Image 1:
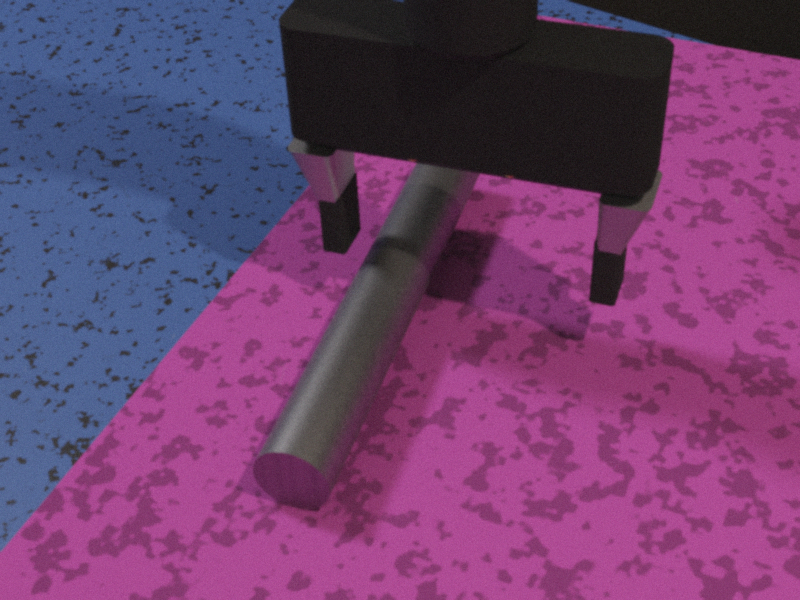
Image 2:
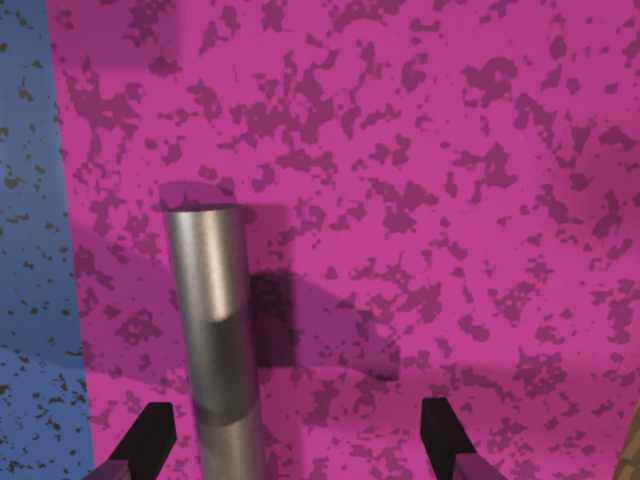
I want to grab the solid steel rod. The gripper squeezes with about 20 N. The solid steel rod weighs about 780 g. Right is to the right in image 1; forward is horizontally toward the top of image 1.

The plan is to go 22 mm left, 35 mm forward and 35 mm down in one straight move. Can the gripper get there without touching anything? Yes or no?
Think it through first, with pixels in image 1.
Path of the gripper's tip: (470, 264) to (411, 277)
Height above the table: 24 mm to -10 mm
After 38 mm, a finger hits the table at (310, 237).
Answer: No
